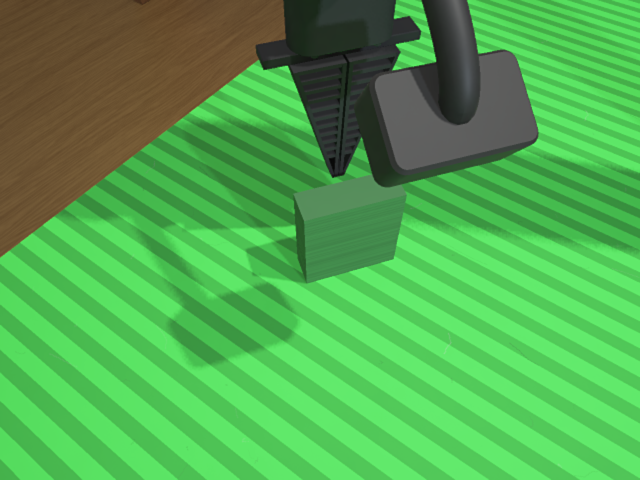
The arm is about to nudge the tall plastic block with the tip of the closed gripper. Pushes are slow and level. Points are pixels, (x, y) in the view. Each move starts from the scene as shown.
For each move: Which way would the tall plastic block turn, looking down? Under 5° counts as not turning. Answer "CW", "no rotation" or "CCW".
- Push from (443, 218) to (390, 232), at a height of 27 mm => no rotation
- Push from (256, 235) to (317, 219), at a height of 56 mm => no rotation
